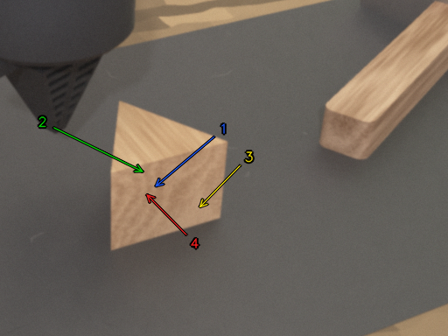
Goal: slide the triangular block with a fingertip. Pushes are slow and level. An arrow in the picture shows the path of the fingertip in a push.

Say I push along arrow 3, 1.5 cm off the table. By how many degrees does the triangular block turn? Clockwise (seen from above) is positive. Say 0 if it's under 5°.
51
